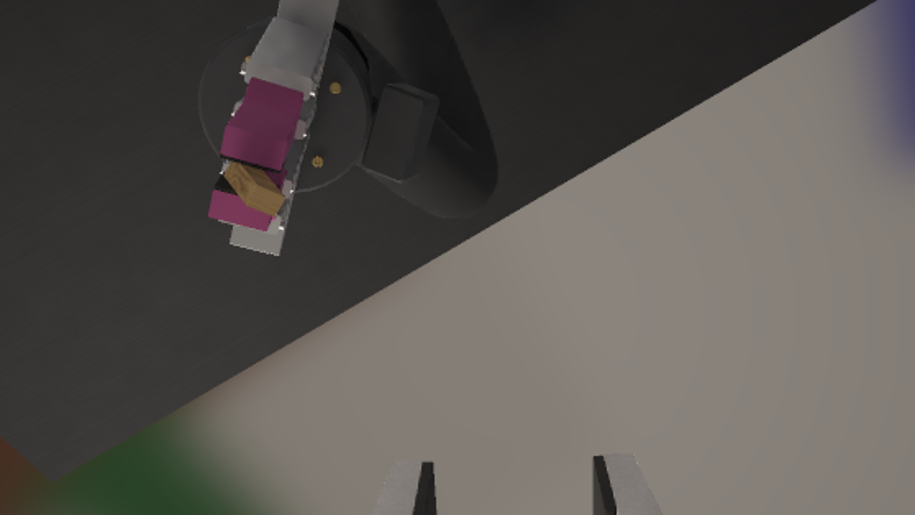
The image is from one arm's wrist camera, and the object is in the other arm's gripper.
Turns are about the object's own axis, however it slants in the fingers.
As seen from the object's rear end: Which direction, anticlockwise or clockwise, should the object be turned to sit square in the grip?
clockwise

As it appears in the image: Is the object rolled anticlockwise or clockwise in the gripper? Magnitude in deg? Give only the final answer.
clockwise, 16 deg

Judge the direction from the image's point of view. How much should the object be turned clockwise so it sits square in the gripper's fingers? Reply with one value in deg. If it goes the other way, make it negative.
-16
